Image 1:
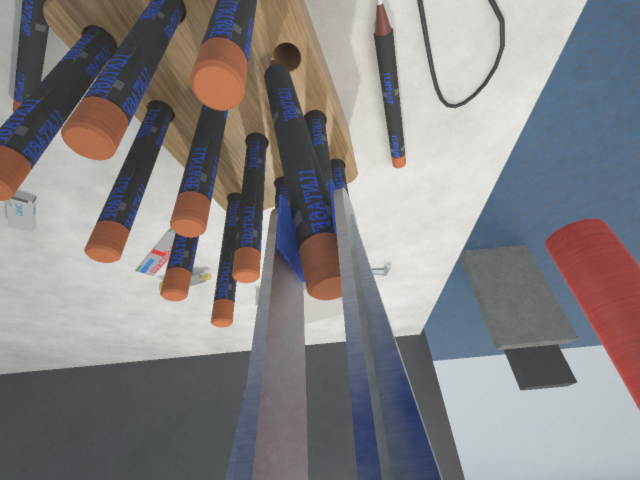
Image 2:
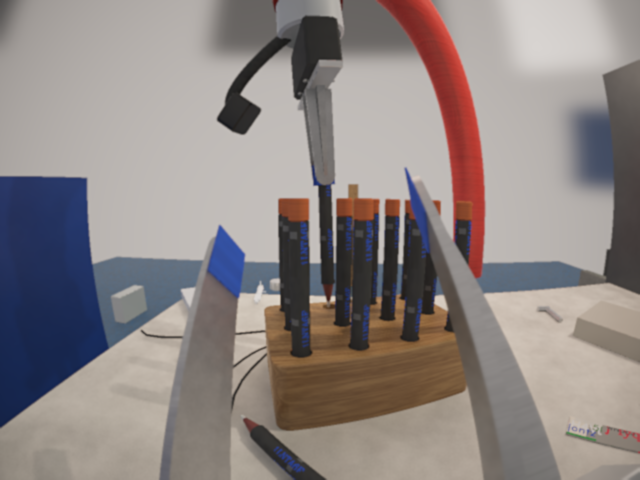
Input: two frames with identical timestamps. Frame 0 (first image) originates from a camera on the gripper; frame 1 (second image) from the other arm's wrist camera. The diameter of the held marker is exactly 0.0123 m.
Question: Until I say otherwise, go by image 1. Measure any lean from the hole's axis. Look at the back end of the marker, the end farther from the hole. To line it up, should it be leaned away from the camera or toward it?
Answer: Away

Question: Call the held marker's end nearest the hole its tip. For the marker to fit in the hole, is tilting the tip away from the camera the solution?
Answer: No

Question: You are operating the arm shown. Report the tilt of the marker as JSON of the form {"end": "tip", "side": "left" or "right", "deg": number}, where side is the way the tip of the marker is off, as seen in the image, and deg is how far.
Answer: {"end": "tip", "side": "left", "deg": 7}

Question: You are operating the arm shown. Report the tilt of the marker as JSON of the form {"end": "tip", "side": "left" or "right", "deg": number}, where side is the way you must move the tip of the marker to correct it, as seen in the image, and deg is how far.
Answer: {"end": "tip", "side": "right", "deg": 7}

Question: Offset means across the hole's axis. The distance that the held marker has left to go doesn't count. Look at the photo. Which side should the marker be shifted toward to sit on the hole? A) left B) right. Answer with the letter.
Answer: B

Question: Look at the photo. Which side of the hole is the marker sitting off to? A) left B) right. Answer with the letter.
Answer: A

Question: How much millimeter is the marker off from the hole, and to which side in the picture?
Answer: 7 mm to the left
